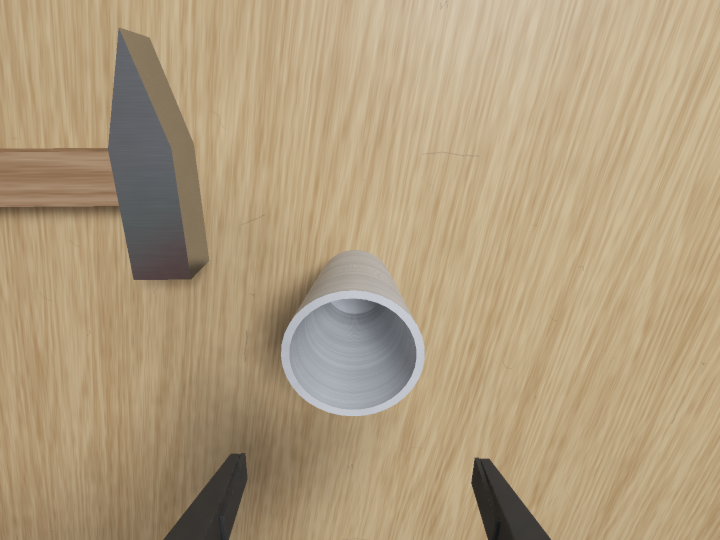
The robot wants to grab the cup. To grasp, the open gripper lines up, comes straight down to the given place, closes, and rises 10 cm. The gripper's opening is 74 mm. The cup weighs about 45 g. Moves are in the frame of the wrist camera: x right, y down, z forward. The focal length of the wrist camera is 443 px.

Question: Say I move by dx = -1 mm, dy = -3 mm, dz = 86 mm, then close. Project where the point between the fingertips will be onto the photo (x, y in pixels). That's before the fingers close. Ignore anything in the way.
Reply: (358, 388)

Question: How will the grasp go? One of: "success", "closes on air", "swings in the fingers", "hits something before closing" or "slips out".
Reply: slips out
